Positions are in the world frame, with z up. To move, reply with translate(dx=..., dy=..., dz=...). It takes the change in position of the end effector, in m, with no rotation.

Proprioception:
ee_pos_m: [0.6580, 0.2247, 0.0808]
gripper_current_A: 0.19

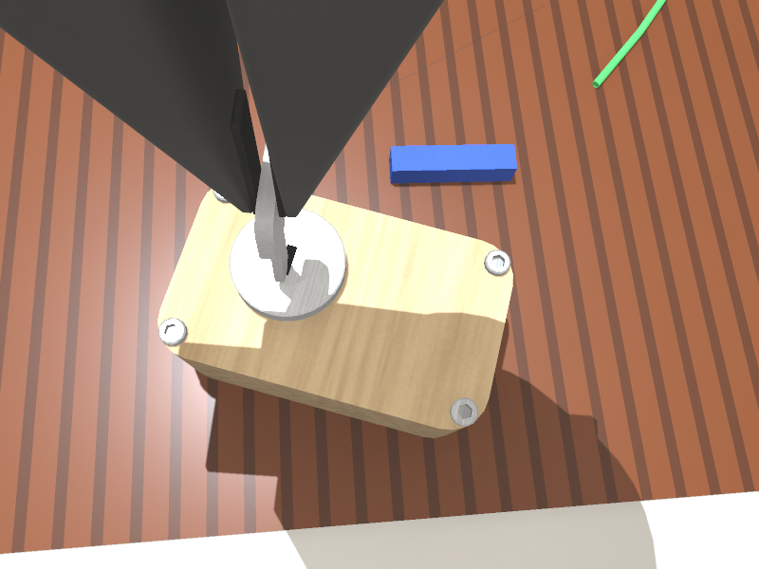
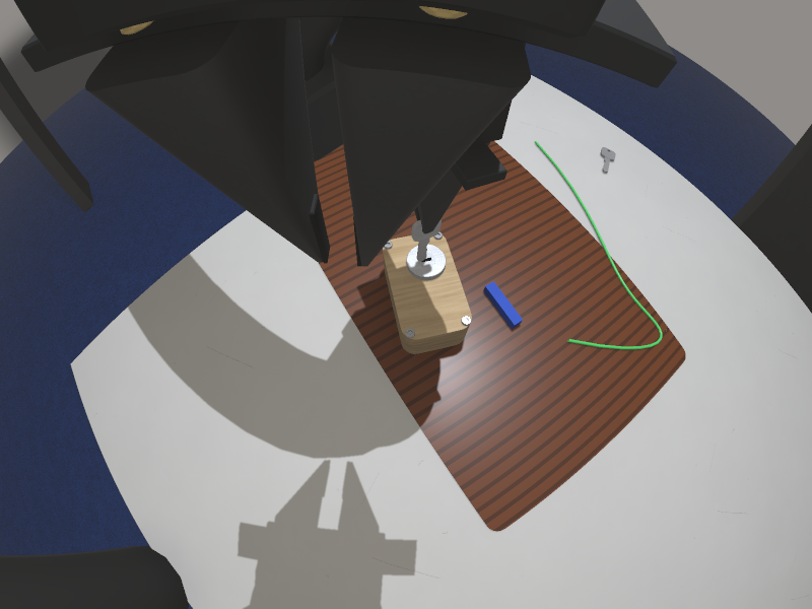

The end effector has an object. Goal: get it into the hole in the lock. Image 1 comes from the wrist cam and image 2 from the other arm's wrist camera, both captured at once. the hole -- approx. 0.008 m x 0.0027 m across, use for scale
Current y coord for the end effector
0.2247 m
